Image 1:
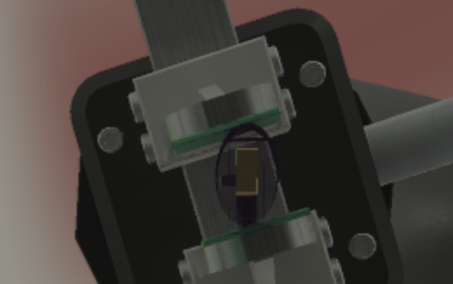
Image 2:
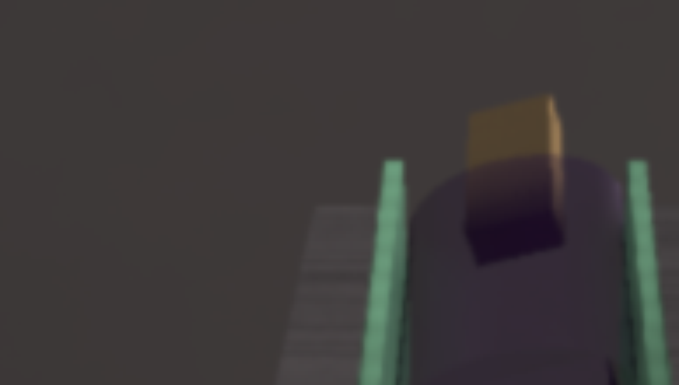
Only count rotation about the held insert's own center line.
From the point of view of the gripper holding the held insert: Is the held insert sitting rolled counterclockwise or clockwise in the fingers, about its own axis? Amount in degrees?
counterclockwise, 17°
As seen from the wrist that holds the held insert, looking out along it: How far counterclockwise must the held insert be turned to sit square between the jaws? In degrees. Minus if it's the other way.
-17
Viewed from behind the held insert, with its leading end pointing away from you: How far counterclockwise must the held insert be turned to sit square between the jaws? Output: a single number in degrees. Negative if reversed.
-17
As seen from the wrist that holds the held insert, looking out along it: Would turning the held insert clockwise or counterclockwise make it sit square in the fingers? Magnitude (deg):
clockwise, 17°
